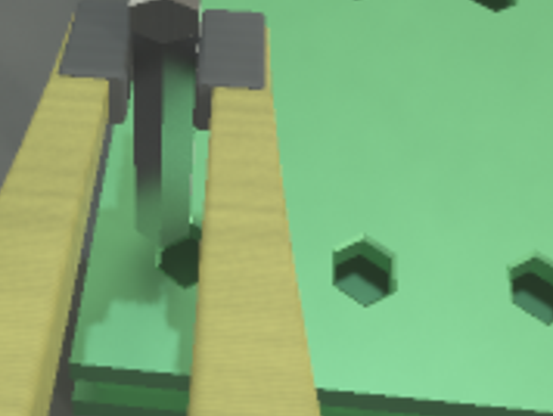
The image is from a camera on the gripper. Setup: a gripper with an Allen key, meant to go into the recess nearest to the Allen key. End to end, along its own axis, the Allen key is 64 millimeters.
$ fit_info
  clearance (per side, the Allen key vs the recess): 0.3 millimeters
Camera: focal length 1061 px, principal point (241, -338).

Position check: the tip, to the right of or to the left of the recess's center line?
left

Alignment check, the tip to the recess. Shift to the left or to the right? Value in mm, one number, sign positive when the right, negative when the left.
4.2

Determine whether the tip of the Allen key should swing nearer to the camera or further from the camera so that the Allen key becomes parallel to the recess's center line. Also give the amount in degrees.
4° nearer

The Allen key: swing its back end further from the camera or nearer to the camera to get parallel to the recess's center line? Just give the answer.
further

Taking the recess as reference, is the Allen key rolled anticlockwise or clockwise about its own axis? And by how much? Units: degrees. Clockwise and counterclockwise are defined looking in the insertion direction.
2° anticlockwise

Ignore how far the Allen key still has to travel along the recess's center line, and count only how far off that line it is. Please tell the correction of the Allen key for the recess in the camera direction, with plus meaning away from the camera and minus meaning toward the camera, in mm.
-1.7 mm

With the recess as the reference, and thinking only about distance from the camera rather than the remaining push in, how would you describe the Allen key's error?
Further from the camera than the target

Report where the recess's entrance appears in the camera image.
(188, 251)

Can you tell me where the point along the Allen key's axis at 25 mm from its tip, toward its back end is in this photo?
(165, 133)

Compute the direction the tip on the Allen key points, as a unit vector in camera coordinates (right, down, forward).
[-0.05, 0.80, 0.60]

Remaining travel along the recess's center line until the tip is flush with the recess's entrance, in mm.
6.4 mm

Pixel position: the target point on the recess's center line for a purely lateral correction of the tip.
(189, 229)

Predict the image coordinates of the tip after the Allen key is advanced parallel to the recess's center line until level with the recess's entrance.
(163, 240)

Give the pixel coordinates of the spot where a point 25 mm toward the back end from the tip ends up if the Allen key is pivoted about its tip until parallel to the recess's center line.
(166, 120)
